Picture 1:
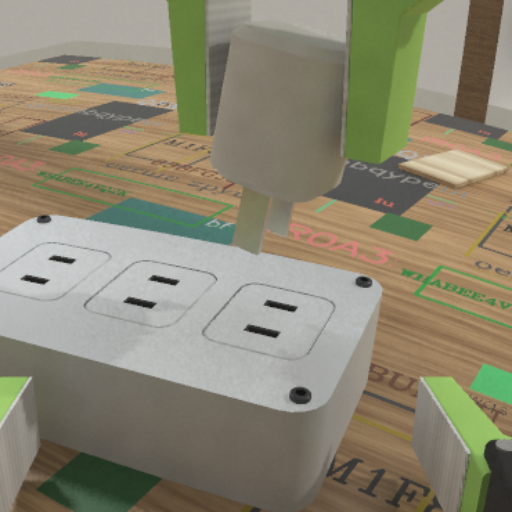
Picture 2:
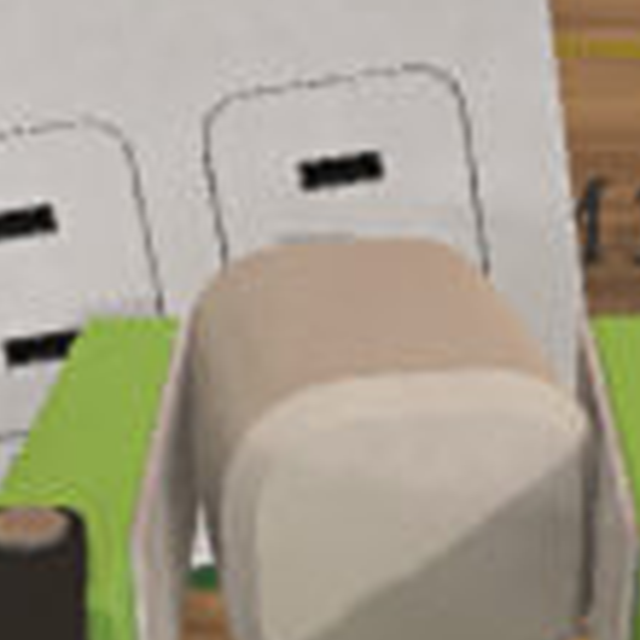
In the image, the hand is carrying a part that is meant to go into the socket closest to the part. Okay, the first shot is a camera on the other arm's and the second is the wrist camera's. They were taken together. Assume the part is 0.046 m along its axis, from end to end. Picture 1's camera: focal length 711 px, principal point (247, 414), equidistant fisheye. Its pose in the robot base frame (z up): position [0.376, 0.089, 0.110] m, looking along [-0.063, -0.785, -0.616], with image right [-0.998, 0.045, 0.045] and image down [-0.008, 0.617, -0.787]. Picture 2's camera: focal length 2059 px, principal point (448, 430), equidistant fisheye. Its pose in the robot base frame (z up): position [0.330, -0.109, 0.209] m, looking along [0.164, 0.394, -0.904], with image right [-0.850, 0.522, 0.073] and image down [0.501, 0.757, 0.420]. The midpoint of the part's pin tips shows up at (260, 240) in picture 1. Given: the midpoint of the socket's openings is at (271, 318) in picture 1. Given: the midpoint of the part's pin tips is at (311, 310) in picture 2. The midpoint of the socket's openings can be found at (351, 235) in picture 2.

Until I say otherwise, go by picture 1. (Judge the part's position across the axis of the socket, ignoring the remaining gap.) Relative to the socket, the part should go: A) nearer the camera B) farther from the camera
A
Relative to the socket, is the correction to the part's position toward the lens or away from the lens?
Toward the lens
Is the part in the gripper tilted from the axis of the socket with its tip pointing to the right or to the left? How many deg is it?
Left, 8°
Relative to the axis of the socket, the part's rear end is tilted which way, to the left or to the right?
Right
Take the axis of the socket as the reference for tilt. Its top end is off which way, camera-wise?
Toward the camera.
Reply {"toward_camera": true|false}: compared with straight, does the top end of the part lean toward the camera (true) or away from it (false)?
{"toward_camera": true}
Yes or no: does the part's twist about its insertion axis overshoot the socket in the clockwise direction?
Yes
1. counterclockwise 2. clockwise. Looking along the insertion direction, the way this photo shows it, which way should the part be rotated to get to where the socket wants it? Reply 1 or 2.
1
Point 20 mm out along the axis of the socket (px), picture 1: (277, 238)
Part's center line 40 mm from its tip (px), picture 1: (299, 65)
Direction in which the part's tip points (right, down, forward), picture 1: [-0.18, 0.74, 0.65]
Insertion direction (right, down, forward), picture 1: [-0.05, 0.79, 0.62]
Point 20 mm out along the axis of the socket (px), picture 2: (358, 313)
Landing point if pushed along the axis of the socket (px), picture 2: (308, 238)
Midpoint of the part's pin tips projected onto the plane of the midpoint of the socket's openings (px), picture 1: (256, 313)
